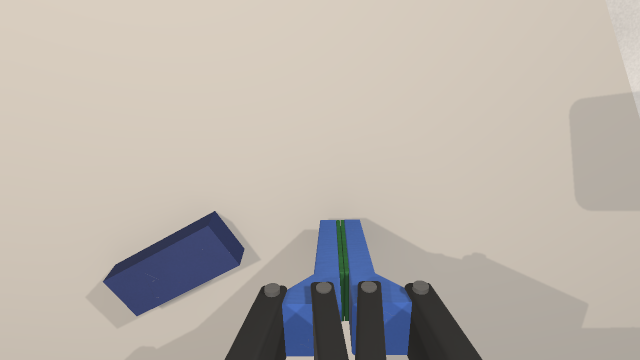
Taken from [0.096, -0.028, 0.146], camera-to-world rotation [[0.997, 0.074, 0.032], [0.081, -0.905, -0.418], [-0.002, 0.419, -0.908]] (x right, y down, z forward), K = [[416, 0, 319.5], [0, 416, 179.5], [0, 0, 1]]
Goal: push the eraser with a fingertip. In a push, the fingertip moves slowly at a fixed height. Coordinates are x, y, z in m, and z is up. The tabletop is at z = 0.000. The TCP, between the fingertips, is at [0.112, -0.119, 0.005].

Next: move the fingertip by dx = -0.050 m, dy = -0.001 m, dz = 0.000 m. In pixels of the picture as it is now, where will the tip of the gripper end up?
[215, 234]

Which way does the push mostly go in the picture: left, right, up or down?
left

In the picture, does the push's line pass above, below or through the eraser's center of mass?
Above it

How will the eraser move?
It slides, and turns counterclockwise by about 10° (seen from above).
